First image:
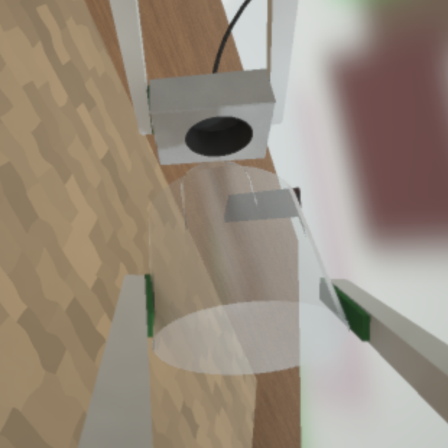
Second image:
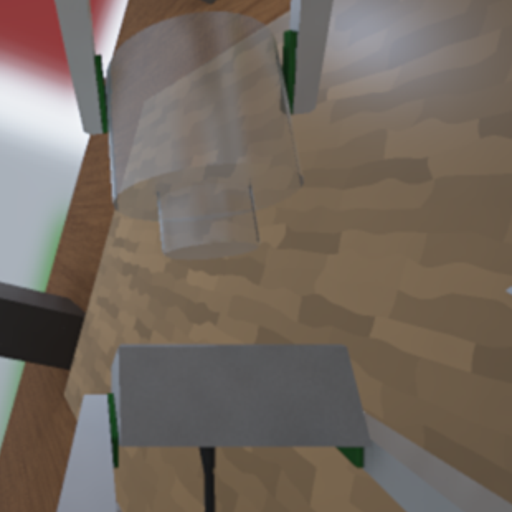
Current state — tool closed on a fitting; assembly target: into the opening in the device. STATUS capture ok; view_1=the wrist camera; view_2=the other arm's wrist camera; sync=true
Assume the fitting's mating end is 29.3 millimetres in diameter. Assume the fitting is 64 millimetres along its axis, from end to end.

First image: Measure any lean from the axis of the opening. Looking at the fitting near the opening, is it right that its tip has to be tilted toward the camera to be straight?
Yes
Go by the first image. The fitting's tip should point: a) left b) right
b
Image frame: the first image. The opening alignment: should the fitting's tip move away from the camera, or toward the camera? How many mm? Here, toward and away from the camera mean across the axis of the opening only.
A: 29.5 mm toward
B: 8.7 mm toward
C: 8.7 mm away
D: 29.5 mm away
C
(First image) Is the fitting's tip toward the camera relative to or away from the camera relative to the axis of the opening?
toward
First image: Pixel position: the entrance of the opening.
(218, 137)
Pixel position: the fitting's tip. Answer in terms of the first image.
(214, 182)
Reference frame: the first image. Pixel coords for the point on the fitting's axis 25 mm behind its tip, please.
(224, 232)
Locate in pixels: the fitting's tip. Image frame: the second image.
(210, 251)
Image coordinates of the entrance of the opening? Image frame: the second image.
(197, 356)
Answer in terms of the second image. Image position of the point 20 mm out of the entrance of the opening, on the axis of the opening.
(190, 290)
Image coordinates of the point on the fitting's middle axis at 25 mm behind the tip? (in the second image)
(201, 175)
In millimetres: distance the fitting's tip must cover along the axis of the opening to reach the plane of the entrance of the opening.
29.8 mm
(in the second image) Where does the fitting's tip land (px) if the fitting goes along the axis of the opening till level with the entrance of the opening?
(223, 352)
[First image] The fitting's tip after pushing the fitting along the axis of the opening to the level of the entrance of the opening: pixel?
(207, 128)
